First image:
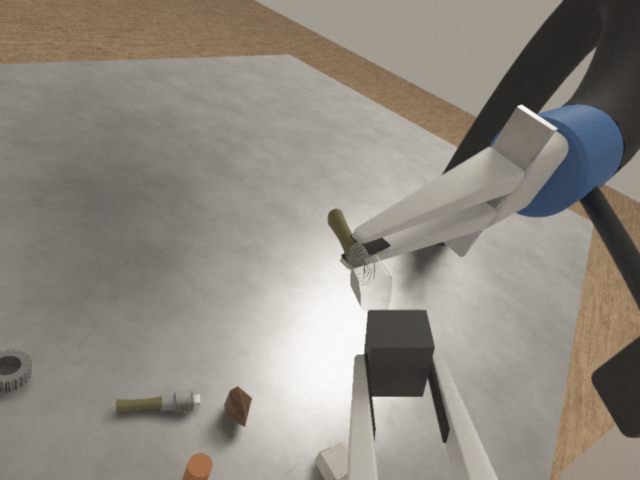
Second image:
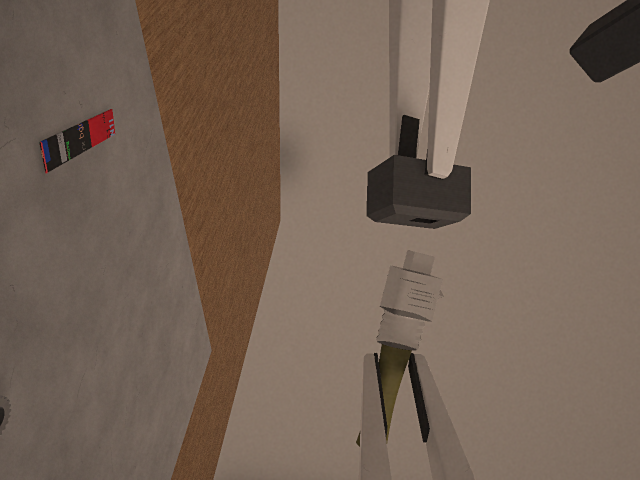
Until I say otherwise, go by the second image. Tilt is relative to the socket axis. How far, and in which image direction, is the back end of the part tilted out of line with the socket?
13° to the left
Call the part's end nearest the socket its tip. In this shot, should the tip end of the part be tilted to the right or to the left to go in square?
It should be tilted to the left.
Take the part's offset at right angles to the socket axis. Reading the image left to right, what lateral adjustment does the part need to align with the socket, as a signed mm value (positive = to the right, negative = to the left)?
+0.7 mm
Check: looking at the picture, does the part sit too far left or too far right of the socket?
Too far left
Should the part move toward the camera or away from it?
toward
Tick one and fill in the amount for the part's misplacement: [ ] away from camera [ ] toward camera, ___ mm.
Away from camera, 5.3 mm
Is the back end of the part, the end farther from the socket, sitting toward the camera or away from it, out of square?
Away from it
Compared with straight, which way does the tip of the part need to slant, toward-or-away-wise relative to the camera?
Away from the camera
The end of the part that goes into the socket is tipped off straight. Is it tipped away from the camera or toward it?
toward
